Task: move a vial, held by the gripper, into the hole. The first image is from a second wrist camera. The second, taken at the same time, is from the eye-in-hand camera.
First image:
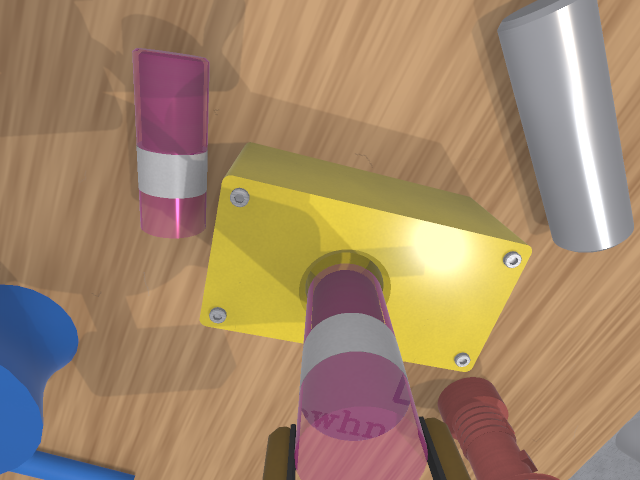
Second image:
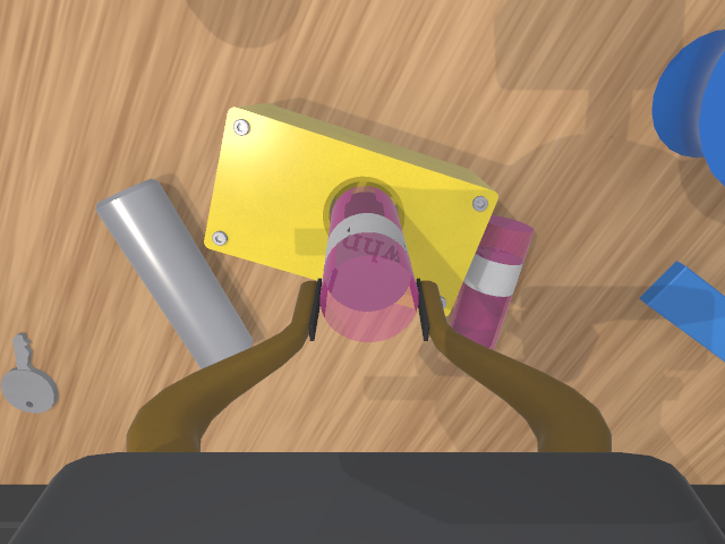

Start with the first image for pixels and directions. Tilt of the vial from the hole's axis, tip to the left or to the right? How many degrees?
2° right
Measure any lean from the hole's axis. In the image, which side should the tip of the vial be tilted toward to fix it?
Left
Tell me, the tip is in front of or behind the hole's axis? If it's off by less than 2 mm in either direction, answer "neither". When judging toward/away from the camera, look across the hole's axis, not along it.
neither
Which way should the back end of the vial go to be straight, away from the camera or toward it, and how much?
Away from the camera, 4 degrees.
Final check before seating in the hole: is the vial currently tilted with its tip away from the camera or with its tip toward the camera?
It is tilted with its tip 4° away from the camera.
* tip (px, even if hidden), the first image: (344, 296)
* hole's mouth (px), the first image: (345, 291)
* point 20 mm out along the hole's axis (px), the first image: (352, 329)
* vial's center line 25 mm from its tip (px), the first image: (349, 343)
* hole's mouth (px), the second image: (363, 217)
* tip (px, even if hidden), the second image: (364, 217)
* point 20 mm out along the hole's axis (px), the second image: (361, 234)
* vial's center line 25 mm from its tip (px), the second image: (366, 244)
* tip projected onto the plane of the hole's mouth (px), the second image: (364, 216)
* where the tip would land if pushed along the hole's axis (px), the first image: (344, 292)
